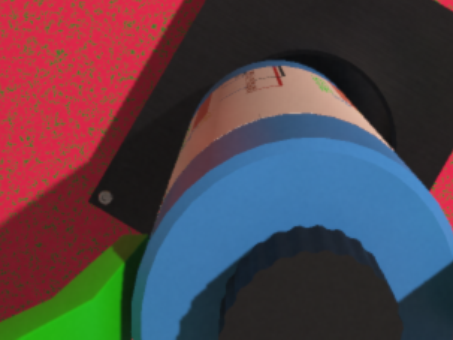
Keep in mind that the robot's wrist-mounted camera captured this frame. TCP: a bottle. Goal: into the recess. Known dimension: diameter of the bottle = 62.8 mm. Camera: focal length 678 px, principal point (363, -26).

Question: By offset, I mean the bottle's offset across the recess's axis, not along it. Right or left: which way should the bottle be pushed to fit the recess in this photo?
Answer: It should be pushed to the right.

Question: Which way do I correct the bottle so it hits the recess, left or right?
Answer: right

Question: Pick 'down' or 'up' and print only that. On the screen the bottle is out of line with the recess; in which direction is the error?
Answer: up

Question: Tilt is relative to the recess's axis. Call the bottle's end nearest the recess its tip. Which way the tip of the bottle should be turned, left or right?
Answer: It should be turned to the right.
